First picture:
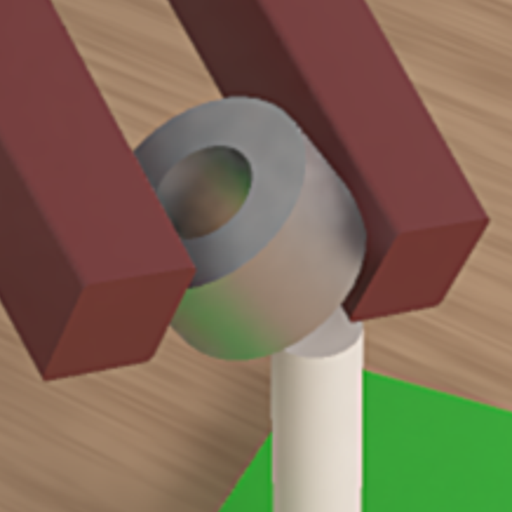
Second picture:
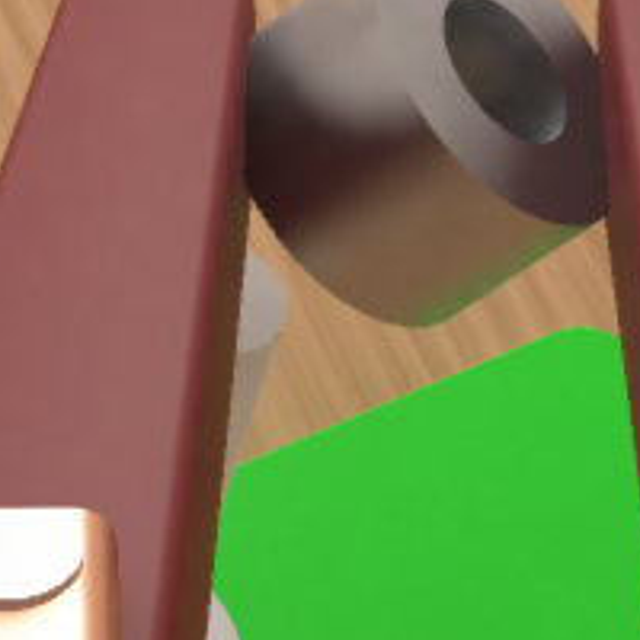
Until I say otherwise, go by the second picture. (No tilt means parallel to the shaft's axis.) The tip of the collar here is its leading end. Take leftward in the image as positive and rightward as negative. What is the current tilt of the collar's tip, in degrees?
29°
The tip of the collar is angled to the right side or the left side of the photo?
It is angled to the left side.
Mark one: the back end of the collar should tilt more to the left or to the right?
left
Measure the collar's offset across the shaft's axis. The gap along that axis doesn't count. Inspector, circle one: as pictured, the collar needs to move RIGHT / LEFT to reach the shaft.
Left
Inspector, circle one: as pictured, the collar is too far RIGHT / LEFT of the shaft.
Right
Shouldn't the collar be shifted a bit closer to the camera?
Yes
